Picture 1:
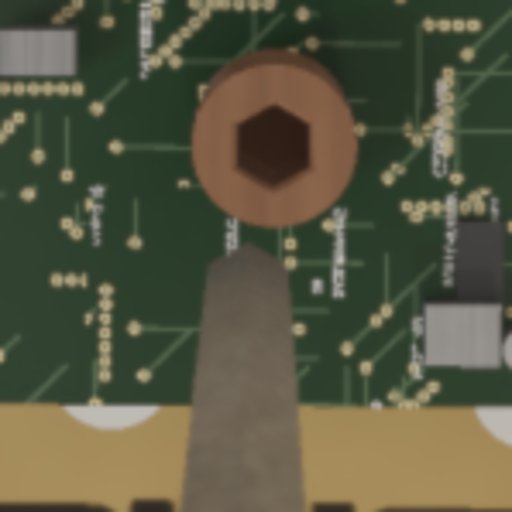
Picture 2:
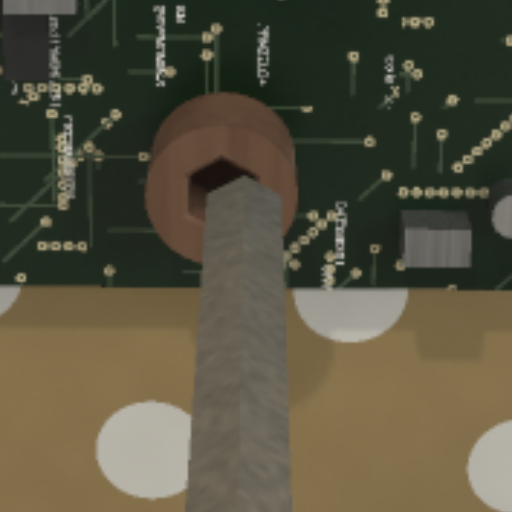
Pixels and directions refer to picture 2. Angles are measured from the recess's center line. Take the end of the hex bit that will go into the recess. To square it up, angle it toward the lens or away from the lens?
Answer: Away from the lens
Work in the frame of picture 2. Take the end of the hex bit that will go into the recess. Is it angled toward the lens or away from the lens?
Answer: Toward the lens
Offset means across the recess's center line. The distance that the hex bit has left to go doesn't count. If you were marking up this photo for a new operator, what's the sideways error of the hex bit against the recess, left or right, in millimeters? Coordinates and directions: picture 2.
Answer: Right, 2 mm
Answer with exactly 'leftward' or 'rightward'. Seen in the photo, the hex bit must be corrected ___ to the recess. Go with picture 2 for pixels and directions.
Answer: leftward
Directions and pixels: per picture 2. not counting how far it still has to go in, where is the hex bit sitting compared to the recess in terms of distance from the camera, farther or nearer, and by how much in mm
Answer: nearer, 7 mm
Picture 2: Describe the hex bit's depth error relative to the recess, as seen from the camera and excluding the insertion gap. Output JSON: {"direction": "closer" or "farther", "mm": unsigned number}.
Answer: {"direction": "closer", "mm": 7}
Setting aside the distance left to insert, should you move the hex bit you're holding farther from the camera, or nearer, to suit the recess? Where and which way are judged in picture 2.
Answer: Farther
